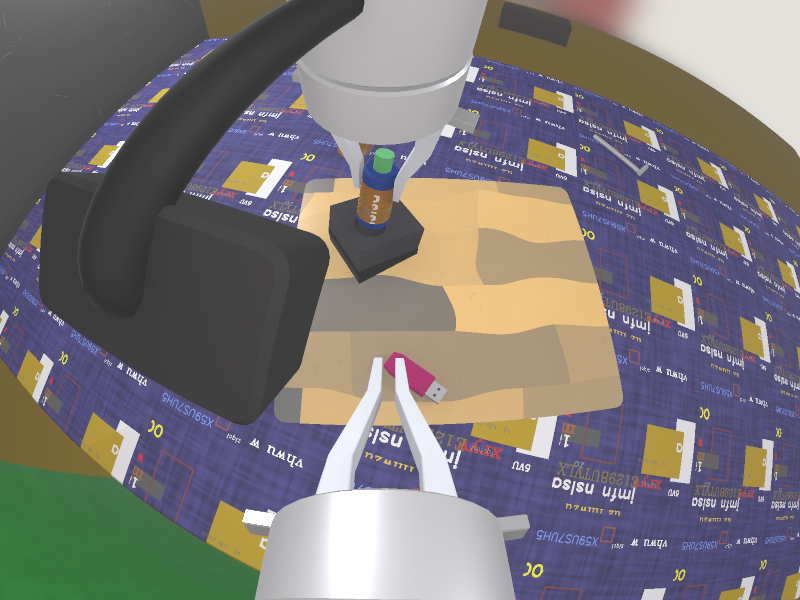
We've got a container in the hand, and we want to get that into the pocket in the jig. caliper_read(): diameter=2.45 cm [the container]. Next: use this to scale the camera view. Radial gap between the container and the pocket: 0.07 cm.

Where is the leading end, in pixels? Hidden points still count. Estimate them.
(372, 219)
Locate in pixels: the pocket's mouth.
(370, 224)
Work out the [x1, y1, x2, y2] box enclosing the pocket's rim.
[353, 212, 387, 236]
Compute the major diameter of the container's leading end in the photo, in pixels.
27 px
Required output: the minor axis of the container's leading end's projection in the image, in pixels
19 px
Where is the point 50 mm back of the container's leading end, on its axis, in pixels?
(382, 166)
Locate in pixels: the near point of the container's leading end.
(370, 228)
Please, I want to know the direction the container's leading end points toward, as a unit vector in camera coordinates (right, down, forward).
[-0.19, 0.53, 0.83]
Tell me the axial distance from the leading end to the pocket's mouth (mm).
4.8 mm
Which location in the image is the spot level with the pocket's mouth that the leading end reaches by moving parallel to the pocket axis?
(371, 223)
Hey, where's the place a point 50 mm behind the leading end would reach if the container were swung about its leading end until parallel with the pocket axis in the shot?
(382, 166)
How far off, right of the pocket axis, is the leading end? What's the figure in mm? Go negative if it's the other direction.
0.8
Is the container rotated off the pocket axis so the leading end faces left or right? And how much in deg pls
0.0°
